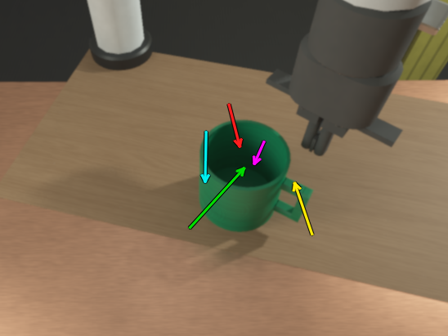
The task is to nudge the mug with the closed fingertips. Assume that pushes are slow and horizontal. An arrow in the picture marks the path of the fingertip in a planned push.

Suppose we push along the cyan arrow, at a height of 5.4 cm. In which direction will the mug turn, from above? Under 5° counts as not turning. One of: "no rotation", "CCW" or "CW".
CCW
